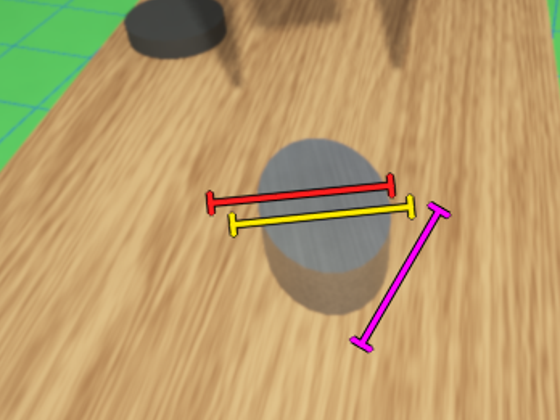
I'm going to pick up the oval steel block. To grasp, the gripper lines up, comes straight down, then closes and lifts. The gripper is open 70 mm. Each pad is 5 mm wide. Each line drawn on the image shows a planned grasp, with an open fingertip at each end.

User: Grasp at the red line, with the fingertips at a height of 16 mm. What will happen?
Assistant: It's held firmly, and lifts cleanly.
